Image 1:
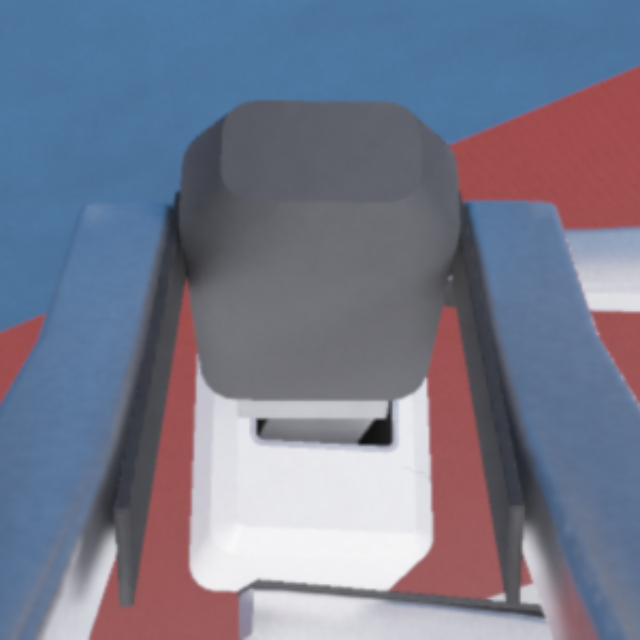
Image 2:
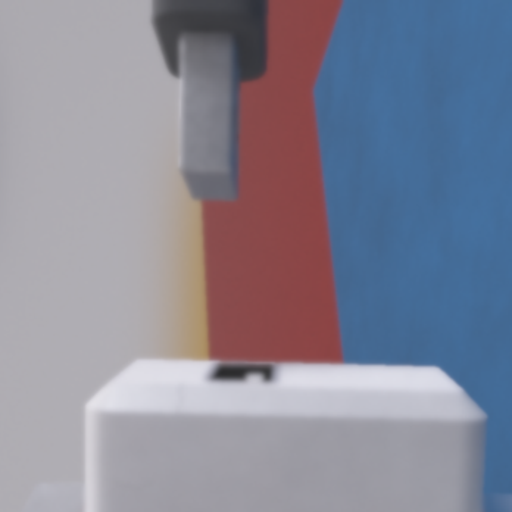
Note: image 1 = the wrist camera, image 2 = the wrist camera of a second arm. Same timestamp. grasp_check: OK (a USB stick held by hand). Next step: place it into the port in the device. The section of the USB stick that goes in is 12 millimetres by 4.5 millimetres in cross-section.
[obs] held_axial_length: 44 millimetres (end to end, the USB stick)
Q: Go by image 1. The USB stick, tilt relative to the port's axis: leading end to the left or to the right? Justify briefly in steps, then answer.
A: Leading end at (312, 392)
30 mm back along its center line: (317, 245)
If it were straight, that would be at (400, 244)
The difference has a component of 81.5 px to the left
At about 15.03 px/mm, that's 81.5 / 15.03 = 5.4 mm
Its tail end leans asin(5.4 / 30) = 10° that way, so its leading end points to the right
So: right
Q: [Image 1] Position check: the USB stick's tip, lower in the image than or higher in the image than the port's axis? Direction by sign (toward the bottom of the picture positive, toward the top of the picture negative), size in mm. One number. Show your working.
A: Leading end at (312, 392), port at (325, 415)
Gap along the axis ≈ 16.2 mm
Pushed straight in, it lands at (277, 450)
Its miss has a component of 38.0 px toward the bottom of the picture
Scale that way ≈ 10.76 px/mm
Offset = 38.0 / 10.76 = 3.5 mm
So: 3.5
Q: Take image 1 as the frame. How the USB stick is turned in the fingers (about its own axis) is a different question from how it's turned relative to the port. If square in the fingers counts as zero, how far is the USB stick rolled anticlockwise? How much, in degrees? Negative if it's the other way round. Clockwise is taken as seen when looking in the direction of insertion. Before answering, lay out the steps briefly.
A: Across its leading end, its midline runs from (238, 391) to (385, 392)
Square in the fingers, that would run from (238, 392) to (385, 392)
So it's rolled about 0°
So: 0
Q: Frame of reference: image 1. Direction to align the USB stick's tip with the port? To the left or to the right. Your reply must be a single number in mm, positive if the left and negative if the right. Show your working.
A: Leading end at (312, 392), port at (325, 415)
Gap along the axis ≈ 16.2 mm
Pushed straight in, it lands at (277, 450)
Its miss has a component of 47.2 px to the left
Scale that way ≈ 10.84 px/mm
Offset = 47.2 / 10.84 = 4.4 mm
So: -4.4
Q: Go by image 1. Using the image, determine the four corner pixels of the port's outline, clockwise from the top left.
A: (256, 383), (392, 391), (393, 447), (255, 439)
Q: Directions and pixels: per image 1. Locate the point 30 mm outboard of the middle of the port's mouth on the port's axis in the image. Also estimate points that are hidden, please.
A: (404, 291)
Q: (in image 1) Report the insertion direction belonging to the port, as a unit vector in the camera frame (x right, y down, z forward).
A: [-0.20, 0.49, 0.85]
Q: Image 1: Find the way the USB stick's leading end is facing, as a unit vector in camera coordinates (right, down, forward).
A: [-0.02, 0.49, 0.87]
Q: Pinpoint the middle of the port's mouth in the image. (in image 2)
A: (243, 372)
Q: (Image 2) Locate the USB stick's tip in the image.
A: (210, 186)
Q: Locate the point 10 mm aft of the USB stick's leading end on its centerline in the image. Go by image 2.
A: (212, 76)
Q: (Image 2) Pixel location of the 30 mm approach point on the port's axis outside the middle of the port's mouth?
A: (250, 17)
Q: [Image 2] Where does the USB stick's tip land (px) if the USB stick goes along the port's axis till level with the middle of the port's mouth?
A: (207, 365)
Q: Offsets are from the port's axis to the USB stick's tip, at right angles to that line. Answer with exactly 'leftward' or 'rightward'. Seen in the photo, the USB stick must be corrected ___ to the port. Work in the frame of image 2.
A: rightward
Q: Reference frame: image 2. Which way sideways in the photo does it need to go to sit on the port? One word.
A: right
